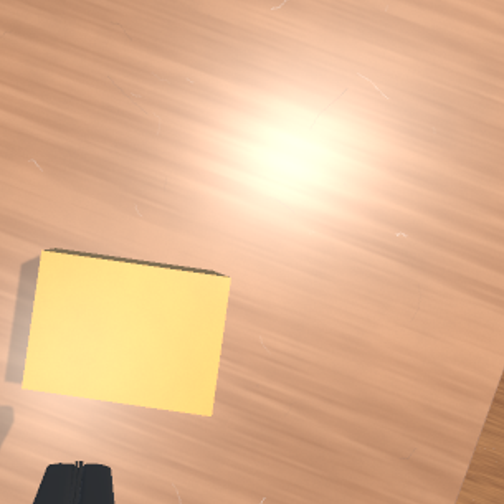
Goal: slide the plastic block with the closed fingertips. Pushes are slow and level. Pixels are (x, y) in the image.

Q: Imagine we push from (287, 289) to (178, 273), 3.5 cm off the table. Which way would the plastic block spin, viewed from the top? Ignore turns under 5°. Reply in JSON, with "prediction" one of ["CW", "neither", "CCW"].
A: {"prediction": "CCW"}

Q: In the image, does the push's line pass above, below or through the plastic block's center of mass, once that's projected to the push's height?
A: Above it

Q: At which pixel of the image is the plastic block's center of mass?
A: (126, 324)
